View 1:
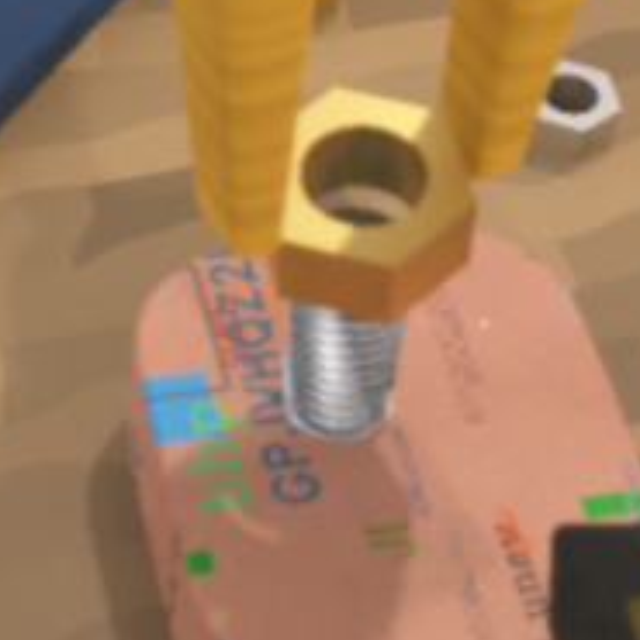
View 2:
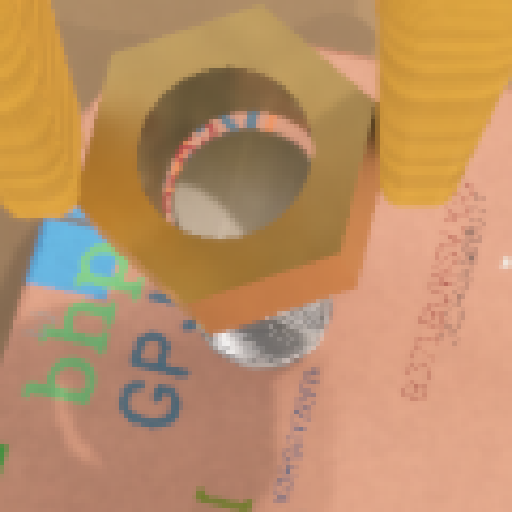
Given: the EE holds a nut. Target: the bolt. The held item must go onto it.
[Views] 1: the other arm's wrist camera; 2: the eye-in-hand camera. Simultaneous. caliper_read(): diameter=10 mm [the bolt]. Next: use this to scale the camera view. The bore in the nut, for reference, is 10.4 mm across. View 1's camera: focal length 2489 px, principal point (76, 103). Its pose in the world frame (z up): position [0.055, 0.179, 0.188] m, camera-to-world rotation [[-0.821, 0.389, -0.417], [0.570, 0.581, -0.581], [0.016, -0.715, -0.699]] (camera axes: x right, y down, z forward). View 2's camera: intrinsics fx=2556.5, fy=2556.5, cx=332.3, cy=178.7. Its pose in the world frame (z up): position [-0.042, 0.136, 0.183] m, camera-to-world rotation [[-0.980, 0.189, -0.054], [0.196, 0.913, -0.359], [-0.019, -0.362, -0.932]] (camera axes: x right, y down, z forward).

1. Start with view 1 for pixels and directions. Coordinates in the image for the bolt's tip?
(357, 246)
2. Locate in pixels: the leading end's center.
(359, 237)
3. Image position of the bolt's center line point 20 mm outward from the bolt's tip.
(382, 72)
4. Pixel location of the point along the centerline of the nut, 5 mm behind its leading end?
(361, 201)
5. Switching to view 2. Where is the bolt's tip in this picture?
(248, 198)
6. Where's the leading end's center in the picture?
(247, 192)
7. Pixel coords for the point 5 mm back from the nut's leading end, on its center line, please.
(234, 169)
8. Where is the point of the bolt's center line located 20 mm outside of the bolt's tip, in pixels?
(230, 67)
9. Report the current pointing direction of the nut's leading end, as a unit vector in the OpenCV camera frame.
[0.13, 0.28, 0.95]
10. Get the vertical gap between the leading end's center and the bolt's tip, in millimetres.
1
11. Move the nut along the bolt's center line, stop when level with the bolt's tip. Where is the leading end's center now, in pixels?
(248, 200)
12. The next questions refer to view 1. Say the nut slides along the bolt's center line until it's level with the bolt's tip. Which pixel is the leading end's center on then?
(358, 247)
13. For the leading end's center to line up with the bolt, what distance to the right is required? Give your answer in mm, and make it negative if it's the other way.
0
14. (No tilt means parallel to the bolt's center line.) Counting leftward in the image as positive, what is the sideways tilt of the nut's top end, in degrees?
3°
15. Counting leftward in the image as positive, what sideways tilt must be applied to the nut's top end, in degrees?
-3°
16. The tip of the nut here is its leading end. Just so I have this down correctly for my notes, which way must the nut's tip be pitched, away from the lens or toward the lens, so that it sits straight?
Toward
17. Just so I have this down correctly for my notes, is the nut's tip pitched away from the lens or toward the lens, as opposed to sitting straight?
Away
